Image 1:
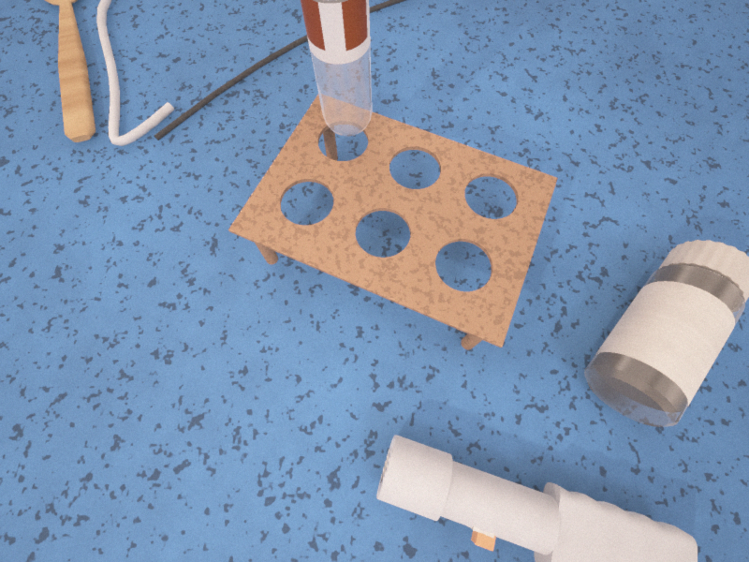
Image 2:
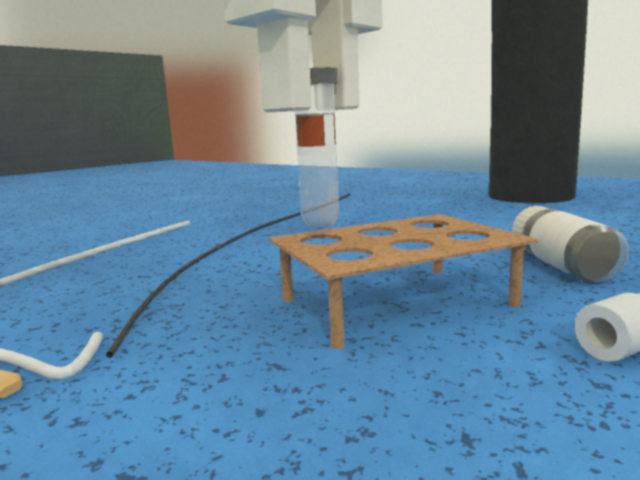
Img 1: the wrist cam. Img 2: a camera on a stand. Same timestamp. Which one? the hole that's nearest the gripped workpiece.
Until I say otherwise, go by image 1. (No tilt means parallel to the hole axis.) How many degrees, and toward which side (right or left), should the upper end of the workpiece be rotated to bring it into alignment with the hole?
2° to the right

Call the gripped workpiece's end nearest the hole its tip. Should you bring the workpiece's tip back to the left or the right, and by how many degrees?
The left, 2°

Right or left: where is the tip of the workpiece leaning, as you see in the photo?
right

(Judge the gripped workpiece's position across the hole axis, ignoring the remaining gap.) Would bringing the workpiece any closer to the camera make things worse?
No

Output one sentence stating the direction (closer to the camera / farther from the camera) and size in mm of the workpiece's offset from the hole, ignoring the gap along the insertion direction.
The workpiece is 2 mm farther from the camera.

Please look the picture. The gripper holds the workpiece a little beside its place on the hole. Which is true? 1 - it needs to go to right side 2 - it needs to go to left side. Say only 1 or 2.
2

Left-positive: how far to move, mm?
3 mm
